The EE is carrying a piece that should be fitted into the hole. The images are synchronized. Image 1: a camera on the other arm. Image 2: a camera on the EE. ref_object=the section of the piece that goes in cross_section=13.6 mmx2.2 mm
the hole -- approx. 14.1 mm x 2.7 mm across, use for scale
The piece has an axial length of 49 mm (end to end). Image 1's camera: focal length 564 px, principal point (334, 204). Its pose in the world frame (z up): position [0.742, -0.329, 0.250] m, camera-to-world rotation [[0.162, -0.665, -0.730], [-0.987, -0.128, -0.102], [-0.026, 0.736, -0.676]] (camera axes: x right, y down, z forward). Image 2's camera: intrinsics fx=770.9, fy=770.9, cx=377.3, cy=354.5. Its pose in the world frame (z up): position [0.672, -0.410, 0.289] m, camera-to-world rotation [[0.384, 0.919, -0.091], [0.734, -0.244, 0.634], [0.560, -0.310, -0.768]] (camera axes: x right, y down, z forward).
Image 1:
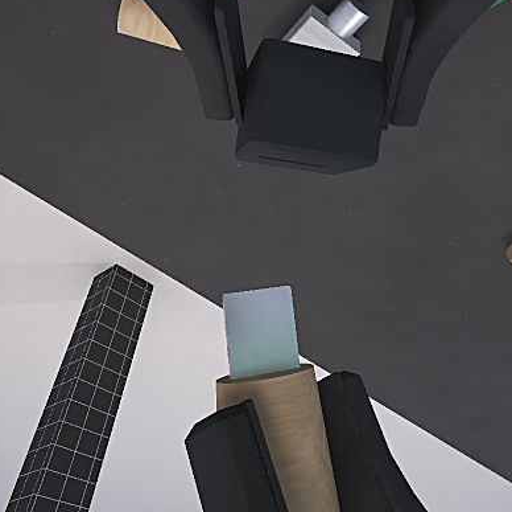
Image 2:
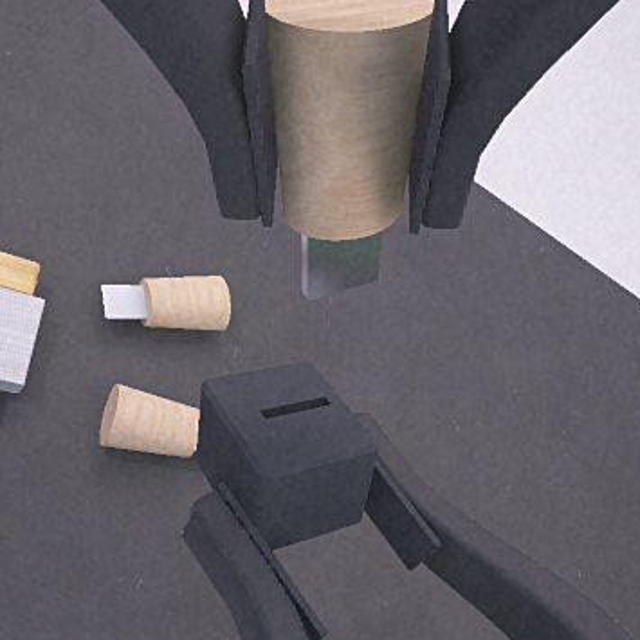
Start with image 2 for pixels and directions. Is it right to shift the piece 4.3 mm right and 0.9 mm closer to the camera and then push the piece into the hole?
Not yet. That move goes the wrong way. Swing the piece's tail end 6 degrees right and 13 degrees farther from the camera, pivoting on its tip. Turn it 3 degrees counterclockwise, as seen from its tail end. Shift the piece 4.3 mm left and 0.9 mm closer to the camera. Then guide it straight in.
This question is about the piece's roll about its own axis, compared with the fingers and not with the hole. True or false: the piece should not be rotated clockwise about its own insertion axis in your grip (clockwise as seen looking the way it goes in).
False
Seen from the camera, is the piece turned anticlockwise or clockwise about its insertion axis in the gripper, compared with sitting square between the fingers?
Anticlockwise
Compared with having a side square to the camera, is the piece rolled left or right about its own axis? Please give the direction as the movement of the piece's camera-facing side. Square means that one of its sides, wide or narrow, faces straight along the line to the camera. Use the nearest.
Right
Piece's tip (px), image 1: (256, 289)
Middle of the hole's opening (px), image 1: (291, 161)
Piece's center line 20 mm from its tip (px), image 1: (267, 392)
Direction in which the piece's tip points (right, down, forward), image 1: [-0.13, -0.99, 0.12]
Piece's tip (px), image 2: (340, 287)
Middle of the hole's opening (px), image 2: (296, 407)
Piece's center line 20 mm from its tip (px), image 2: (344, 189)
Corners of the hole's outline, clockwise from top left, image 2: (259, 410), (325, 396), (331, 404), (265, 419)
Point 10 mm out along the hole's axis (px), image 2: (303, 364)
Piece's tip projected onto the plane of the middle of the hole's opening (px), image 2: (318, 408)
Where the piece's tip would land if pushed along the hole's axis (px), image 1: (273, 158)
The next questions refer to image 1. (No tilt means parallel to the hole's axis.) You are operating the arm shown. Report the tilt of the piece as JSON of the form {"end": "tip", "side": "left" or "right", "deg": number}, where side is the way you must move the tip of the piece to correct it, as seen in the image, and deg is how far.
{"end": "tip", "side": "right", "deg": 14}
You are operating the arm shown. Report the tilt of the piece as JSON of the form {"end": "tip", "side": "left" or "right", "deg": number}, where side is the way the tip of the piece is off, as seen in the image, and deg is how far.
{"end": "tip", "side": "left", "deg": 14}
